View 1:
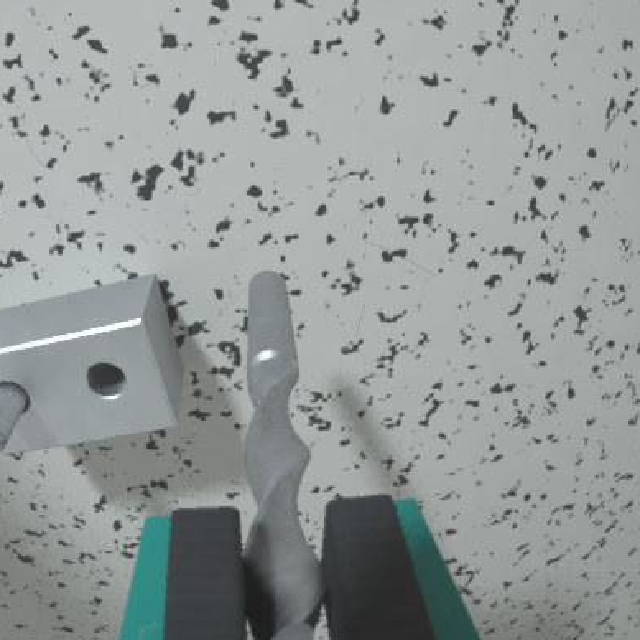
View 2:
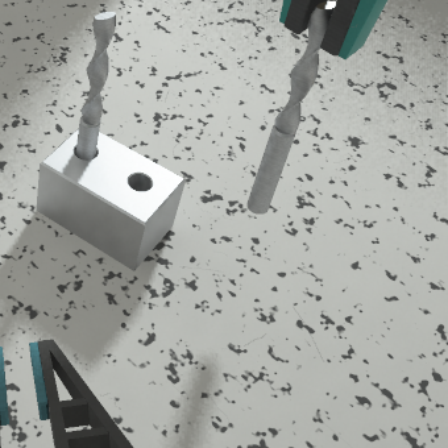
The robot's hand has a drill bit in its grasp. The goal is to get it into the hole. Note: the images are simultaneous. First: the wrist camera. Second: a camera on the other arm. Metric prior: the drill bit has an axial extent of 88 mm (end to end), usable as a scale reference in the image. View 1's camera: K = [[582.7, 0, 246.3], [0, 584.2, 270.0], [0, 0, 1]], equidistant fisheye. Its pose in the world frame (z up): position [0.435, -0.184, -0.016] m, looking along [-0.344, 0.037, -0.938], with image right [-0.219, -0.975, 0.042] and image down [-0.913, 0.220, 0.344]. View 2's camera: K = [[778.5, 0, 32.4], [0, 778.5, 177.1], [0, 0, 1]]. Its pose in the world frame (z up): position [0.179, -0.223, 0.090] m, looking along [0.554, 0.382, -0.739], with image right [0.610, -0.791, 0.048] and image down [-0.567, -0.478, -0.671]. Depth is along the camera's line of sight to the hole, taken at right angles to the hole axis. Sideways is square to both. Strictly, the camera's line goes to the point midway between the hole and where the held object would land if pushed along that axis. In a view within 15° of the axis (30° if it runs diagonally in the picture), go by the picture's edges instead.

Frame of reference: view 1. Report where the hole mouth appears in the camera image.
(105, 381)
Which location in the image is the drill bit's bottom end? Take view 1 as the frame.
(267, 287)
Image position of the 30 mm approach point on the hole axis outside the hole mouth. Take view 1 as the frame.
(80, 459)
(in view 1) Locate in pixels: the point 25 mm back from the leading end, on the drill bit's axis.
(270, 336)
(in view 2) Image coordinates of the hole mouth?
(140, 181)
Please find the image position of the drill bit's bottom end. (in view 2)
(257, 208)
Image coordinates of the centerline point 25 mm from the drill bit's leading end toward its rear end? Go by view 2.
(273, 159)
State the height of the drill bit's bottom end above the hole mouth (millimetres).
2.4
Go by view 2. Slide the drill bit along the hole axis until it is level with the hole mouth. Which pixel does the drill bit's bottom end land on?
(255, 212)
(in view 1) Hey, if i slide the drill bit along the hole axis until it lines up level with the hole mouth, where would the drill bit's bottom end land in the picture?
(266, 283)
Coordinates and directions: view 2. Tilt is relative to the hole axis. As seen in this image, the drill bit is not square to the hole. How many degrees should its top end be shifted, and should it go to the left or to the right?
2 degrees, to the right
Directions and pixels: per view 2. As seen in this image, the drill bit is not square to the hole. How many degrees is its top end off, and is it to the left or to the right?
2 degrees, to the left
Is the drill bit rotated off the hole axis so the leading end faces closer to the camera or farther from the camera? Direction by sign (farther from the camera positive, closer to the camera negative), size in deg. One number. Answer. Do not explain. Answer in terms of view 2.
-3
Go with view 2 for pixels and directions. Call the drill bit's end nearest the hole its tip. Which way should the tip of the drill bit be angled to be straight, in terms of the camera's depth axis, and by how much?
Away from the camera, 3°
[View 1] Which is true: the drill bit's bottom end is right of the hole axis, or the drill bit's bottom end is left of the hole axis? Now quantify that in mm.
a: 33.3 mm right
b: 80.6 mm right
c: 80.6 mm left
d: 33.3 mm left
a
